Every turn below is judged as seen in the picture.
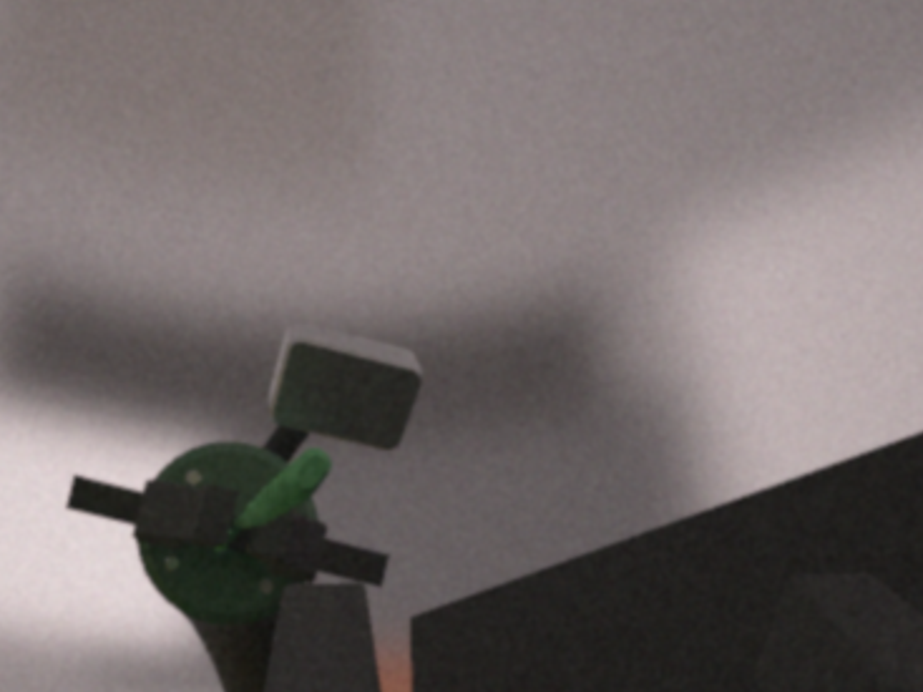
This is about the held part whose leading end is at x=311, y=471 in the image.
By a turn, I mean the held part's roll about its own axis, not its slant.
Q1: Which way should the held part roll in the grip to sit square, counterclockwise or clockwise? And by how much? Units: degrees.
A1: Counterclockwise, 23 degrees
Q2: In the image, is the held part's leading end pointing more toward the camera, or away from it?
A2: Toward
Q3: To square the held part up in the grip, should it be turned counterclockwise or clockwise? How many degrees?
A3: Counterclockwise, 23 degrees
